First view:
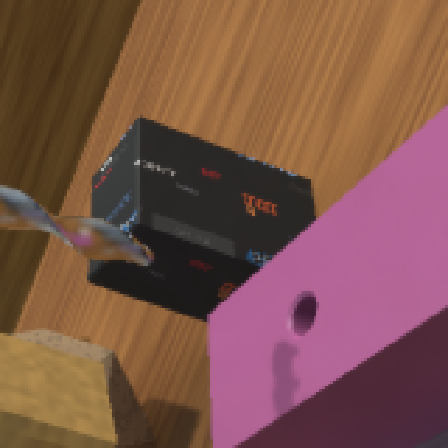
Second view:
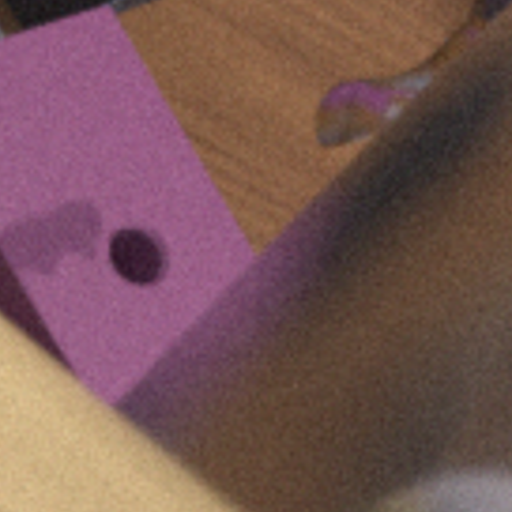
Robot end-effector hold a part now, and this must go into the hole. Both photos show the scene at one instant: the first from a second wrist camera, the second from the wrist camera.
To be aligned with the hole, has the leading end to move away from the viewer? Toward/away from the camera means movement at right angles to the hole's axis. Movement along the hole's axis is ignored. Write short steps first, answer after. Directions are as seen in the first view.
The first view: leading end at (144, 256), hole at (301, 314)
The second view: leading end at (325, 123), hole at (139, 254)
Let g be the gap along the axis, d the offset away from the first view's camera, and s the offset downward in the first view
s ≈ -0.6 mm
In the first view it looks 25.8 mm out along the axis: 0.86 g + 0.52 d = 25.8
In the second view it looks -3.7 mm across the axis (down is positive): -0.78 d - 0.62 s = -3.7
Solving: g = 26.8 mm, d = 5.2 mm
Answer: No
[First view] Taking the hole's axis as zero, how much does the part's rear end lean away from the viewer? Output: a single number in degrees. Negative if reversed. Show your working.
If it were straight, the part would be seen about 68° from end-on
It's seen about 65° from end-on
Its rear end leans 68 - 65 = 3° toward the viewer, so its leading end points away from the viewer
Answer: -3
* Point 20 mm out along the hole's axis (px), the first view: (193, 277)
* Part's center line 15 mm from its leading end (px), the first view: (63, 227)
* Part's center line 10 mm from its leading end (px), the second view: (396, 90)
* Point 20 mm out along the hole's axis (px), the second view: (273, 187)
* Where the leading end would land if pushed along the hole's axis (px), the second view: (146, 214)
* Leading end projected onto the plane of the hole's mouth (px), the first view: (286, 305)
